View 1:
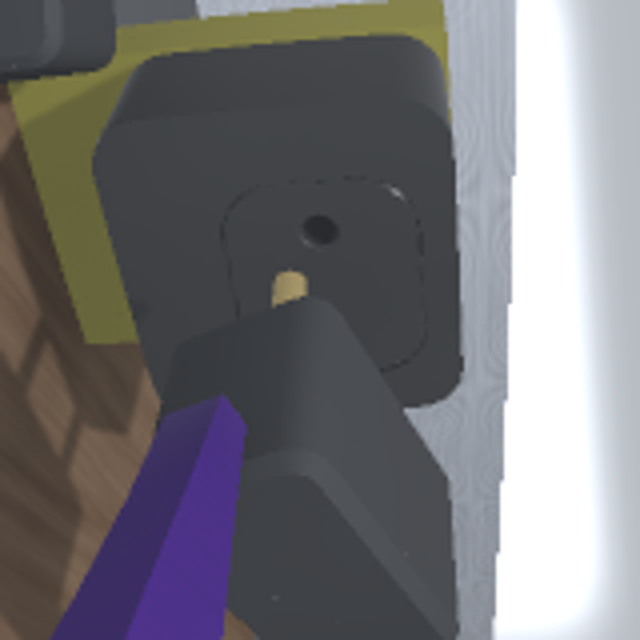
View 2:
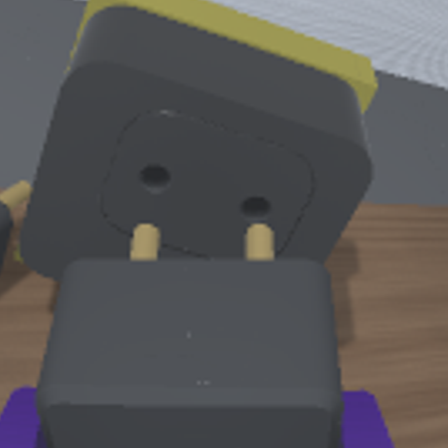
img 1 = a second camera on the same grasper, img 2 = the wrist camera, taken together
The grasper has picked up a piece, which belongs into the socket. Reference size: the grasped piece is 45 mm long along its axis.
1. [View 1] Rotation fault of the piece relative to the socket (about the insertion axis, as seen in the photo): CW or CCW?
CCW
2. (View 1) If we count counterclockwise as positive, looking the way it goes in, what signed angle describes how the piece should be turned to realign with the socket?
-21°
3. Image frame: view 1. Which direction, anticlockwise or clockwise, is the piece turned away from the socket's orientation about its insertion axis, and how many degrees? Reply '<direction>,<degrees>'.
anticlockwise,21
